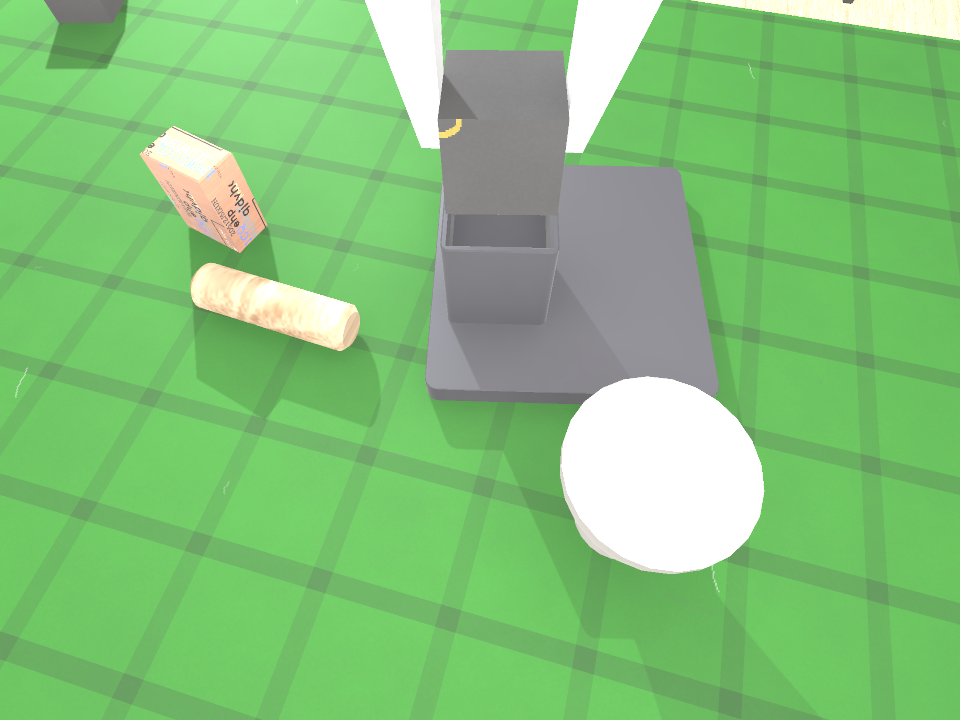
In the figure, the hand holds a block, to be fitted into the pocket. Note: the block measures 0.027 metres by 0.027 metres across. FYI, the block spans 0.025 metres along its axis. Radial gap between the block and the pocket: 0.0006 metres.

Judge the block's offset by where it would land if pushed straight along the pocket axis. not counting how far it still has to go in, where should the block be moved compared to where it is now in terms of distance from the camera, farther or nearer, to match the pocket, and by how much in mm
farther, 8 mm
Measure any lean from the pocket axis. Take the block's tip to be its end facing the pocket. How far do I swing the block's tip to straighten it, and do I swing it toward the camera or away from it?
6°, away from the camera
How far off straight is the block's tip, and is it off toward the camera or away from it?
6°, toward the camera
